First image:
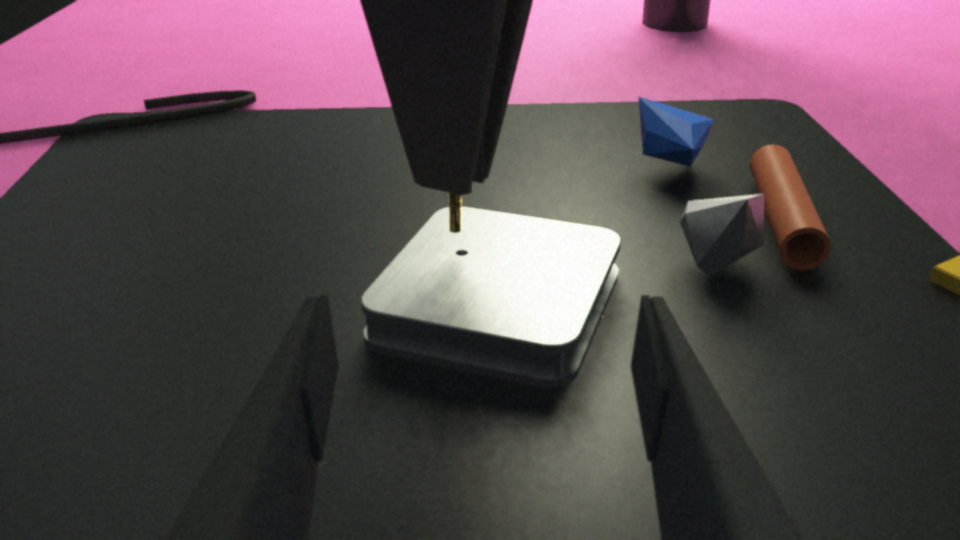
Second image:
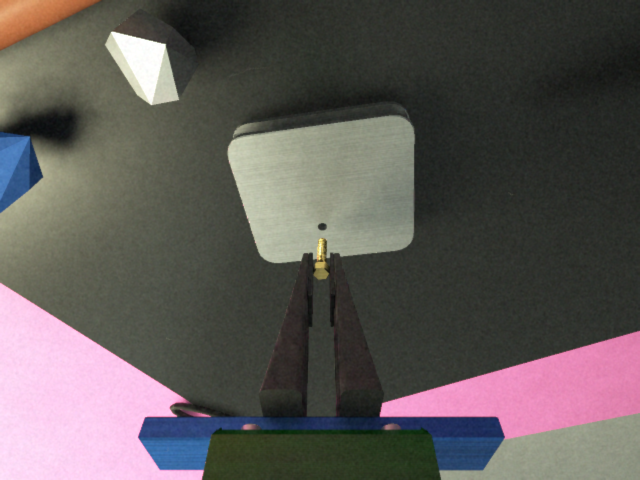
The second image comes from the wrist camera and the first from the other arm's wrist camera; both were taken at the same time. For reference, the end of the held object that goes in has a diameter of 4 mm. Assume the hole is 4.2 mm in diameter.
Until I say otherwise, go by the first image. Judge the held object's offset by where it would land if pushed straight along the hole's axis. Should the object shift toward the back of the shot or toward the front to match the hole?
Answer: Toward the front
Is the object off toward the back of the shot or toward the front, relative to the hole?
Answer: Toward the back
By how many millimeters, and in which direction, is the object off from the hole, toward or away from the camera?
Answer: 1 mm away from the camera
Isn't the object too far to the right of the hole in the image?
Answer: No
